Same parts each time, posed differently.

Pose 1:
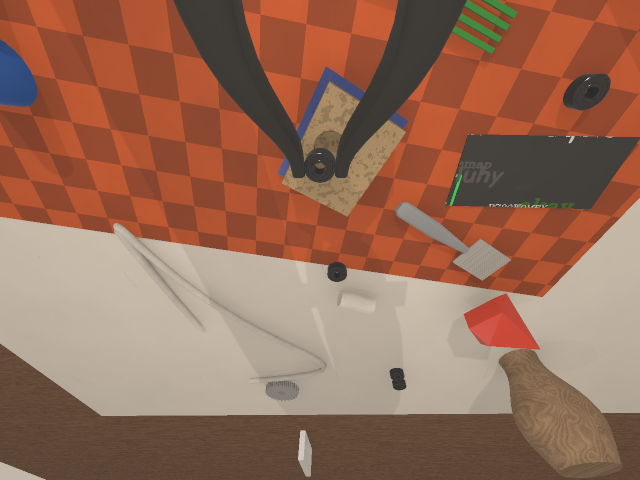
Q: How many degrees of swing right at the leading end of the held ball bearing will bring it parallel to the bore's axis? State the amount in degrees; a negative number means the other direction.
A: -2
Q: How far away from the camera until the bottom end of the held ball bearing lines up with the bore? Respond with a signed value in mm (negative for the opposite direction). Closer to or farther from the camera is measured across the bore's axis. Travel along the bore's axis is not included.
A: -8
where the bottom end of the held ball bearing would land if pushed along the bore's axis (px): [320, 161]
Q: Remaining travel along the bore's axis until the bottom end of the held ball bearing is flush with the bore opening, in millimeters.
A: Can't tell exactly from nearly end-on: probably 0 to 12 mm. A side view would settle it.

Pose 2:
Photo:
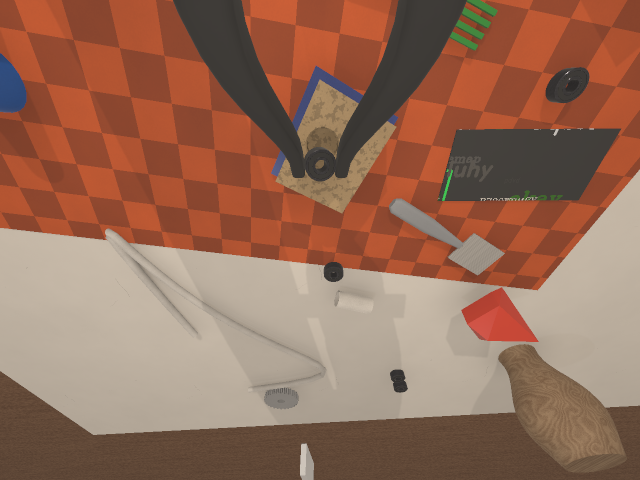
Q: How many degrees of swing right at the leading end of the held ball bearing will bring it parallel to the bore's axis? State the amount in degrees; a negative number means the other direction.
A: +12
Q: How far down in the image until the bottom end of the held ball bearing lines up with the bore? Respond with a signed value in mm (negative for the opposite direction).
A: -9
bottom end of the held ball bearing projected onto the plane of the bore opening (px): [318, 160]
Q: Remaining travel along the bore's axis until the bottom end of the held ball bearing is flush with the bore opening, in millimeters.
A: Can't tell exactly from nearly end-on: probably 0 to 13 mm. A side view would settle it.

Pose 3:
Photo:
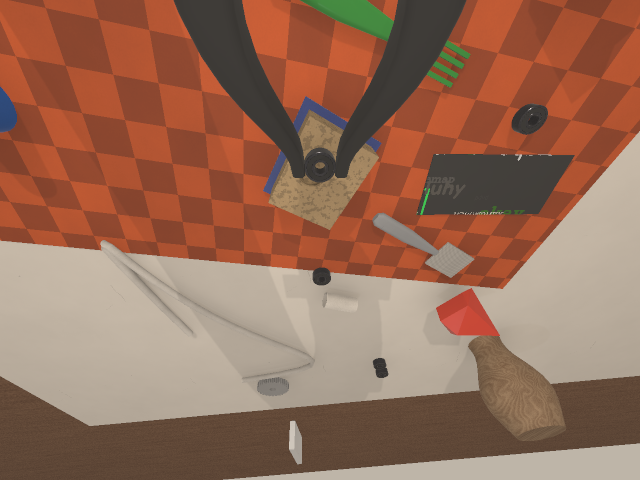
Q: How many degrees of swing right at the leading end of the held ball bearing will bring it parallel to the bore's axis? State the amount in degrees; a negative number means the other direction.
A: -1
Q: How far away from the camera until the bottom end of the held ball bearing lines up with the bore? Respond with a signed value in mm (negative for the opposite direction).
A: +9
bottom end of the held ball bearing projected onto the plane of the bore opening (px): [319, 158]
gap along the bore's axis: 9 mm

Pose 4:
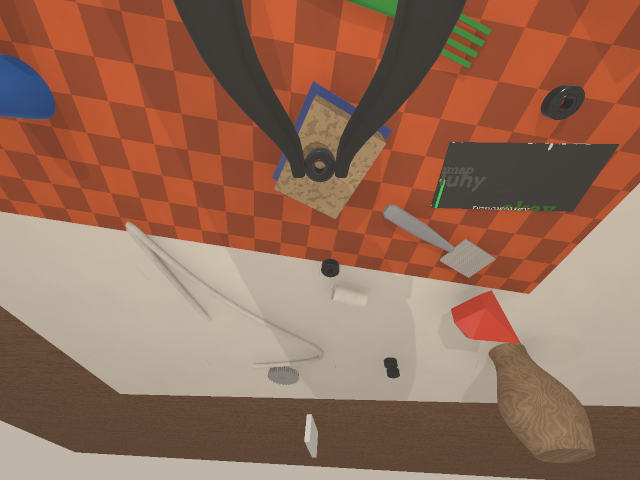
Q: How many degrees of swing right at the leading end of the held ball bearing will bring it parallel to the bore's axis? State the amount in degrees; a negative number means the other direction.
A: 0
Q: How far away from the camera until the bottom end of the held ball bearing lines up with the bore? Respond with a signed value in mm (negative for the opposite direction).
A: +2
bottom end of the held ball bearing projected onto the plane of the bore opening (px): [321, 156]
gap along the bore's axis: 12 mm

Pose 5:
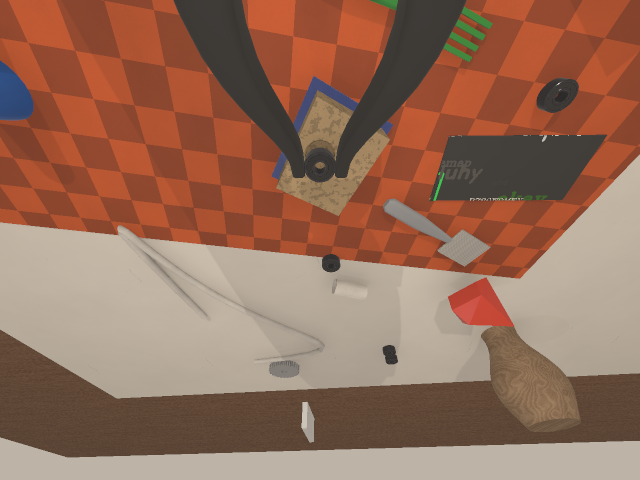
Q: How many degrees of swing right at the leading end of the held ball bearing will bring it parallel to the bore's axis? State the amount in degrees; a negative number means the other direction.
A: 0
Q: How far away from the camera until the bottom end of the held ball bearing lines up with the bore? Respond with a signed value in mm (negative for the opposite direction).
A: 0
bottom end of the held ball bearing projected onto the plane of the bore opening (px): [320, 156]
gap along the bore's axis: 11 mm

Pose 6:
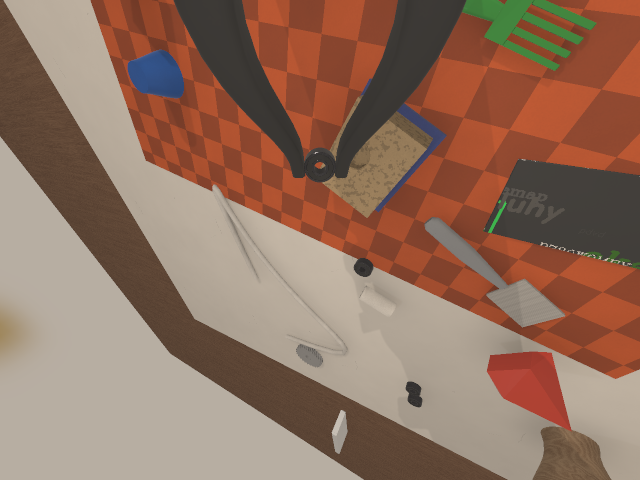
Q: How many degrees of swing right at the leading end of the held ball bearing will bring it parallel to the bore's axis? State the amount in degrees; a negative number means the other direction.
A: +28
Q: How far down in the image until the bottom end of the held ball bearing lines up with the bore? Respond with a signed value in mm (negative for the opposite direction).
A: +1
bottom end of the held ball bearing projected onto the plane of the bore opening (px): [338, 150]
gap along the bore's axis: 27 mm
